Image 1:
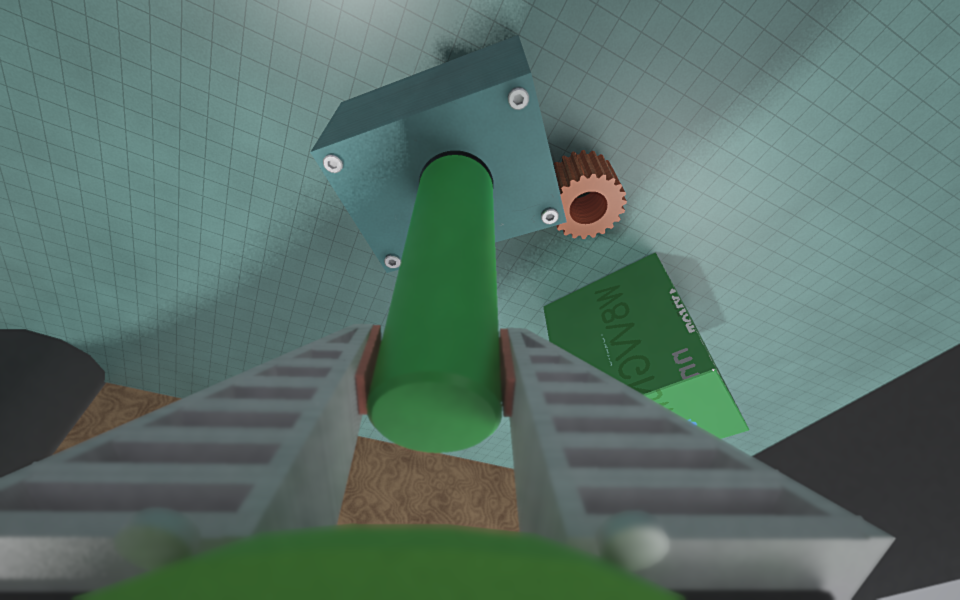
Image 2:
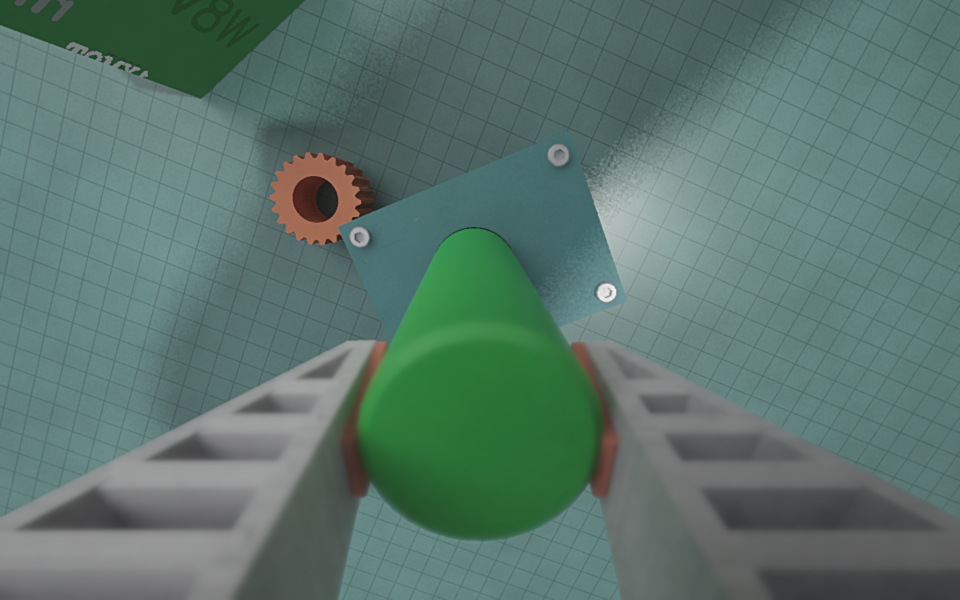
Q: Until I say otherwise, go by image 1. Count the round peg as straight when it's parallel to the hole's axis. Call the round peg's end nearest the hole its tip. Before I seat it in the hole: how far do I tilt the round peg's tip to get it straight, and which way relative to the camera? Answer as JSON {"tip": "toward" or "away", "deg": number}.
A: {"tip": "toward", "deg": 2.2}
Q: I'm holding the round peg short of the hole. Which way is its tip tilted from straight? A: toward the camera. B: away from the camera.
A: B
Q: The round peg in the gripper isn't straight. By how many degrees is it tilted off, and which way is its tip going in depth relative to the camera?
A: 2.2°, tip away from the camera
